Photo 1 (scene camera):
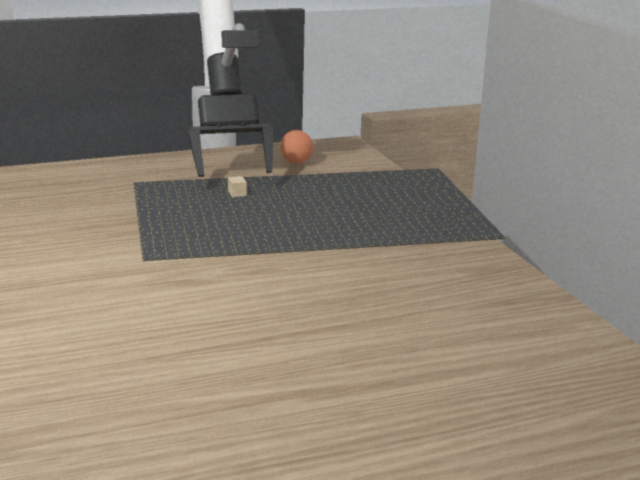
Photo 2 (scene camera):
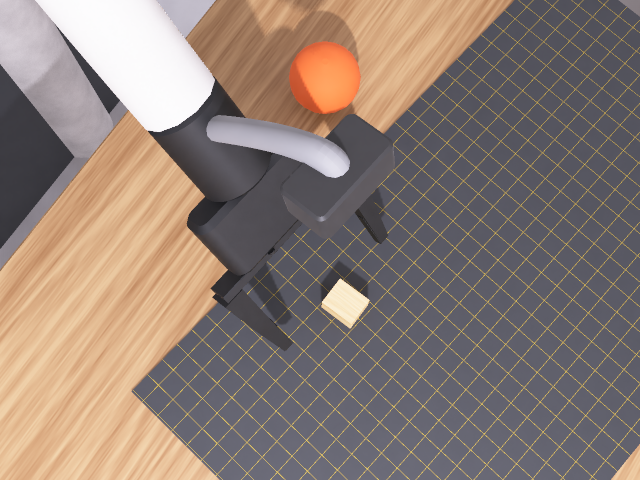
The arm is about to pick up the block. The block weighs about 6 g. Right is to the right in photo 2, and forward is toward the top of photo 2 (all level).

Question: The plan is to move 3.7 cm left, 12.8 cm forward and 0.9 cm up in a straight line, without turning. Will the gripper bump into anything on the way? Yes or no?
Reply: Yes
